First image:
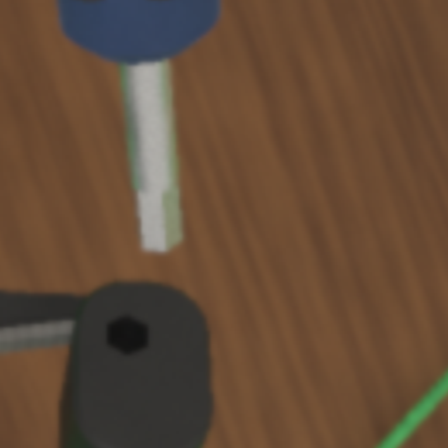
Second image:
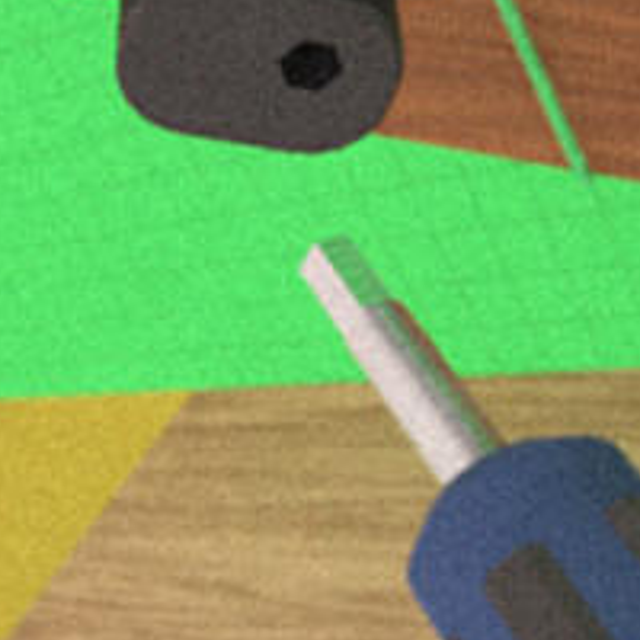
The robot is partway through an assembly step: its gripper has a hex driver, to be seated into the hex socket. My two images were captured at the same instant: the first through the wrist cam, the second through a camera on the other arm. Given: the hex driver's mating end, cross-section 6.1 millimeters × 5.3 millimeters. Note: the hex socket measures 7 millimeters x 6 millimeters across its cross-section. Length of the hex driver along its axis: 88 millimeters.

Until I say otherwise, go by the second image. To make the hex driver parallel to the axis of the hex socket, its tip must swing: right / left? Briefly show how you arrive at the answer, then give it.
Tip at [328, 257]
30 mm back along its center line: [492, 489]
If it were straight, that would be at [350, 540]
The difference has a component of 145.6 px right
At about 12.93 px/mm, that's 145.6 / 12.93 = 11.3 mm
Its rear end leans asin(11.3 / 30) = 22° that way, so its tip points left
=> Right
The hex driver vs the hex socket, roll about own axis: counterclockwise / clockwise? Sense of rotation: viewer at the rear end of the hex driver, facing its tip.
Counterclockwise
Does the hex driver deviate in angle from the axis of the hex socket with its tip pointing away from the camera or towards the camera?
Away
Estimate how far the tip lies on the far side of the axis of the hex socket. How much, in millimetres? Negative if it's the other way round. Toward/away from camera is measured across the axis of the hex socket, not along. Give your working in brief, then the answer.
The second image: tip at [328, 257], hex socket at [311, 66]
The first image: tip at [159, 240], hex socket at [127, 334]
Let g be the gap along the axis, d the offset away from the second image's camera, and s the offset to the right in the second image
s ≈ 0.3 mm
In the second image it looks 16.9 mm out along the axis: 0.63 g + 0.78 d = 16.9
In the first image it looks 1.0 mm across the axis (right is positive): 0.84 d - 0.54 s = 1.0
Solving: g = 25.1 mm, d = 1.4 mm
=> 1.4
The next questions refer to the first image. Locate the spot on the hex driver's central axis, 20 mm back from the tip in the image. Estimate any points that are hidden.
[148, 113]
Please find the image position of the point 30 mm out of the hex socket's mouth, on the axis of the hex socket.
[155, 224]
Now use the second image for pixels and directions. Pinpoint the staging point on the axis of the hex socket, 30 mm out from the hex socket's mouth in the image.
[327, 287]
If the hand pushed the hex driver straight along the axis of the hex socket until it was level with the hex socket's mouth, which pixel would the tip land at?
[315, 77]
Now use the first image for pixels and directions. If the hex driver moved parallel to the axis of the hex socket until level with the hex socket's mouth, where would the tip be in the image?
[135, 330]
